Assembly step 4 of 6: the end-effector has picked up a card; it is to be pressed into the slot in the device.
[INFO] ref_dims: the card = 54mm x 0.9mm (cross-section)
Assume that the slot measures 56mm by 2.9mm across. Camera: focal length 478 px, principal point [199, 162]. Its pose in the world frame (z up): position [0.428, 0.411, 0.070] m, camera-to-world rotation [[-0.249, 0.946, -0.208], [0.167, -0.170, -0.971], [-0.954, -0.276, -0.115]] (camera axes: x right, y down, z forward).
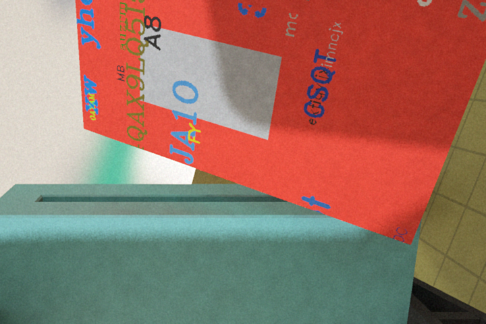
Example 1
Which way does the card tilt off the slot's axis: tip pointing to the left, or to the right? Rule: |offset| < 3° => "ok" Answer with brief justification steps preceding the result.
Tip at [225, 178]
20 mm back along its center line: [241, 50]
If it were straight, that would be at [227, 42]
The difference has a component of 12.1 px to the right
At about 7.44 px/mm, that's 12.1 / 7.44 = 1.6 mm
Its back end leans asin(1.6 / 20) = 5° that way, so its tip points to the left
Answer: left

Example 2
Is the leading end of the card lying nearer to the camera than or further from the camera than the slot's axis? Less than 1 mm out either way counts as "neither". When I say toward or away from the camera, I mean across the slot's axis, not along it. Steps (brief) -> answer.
Tip at [225, 178], slot at [209, 198]
Gap along the axis ≈ 5.2 mm
Pushed straight in, it lands at [225, 210]
Its miss has a component of 11.7 px nearer to the camera
Scale that way ≈ 2.31 px/mm
Offset = 11.7 / 2.31 = 5.1 mm
Answer: nearer

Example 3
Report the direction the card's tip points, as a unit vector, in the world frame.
[0.71, -0.67, -0.23]

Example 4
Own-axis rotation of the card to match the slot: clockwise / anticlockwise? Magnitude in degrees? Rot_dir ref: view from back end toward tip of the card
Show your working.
Across its tip, its midline runs from [91, 130] to [399, 240]
Matched to the slot, that would run from [55, 167] to [392, 188]
So it's rolled about 28° clockwise
Answer: 28° anticlockwise

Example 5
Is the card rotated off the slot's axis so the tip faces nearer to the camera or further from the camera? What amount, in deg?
15° further

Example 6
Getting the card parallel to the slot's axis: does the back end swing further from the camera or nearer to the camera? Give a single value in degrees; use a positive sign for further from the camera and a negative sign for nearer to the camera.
+15

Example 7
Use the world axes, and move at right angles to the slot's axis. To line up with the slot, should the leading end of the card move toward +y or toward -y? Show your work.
Move to the right ≈ -2.6 mm, along [-0.23, 0.20, -0.95]
Move further from the camera ≈ 5.1 mm, along [-0.48, -0.88, -0.07]
y: -2.6 × 0.2 + 5.1 × -0.88 = -5.0 mm
Answer: -y

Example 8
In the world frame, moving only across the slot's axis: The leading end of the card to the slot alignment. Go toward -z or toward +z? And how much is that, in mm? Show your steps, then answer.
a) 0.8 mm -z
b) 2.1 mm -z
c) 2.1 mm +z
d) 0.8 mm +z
Move to the right ≈ -2.6 mm, along [-0.23, 0.20, -0.95]
Move further from the camera ≈ 5.1 mm, along [-0.48, -0.88, -0.07]
z: -2.6 × -0.95 + 5.1 × -0.07 = 2.1 mm
Answer: c

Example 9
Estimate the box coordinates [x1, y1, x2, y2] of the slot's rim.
[36, 195, 381, 201]

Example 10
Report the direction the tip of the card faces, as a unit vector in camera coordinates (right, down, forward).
[-0.07, 0.85, 0.53]
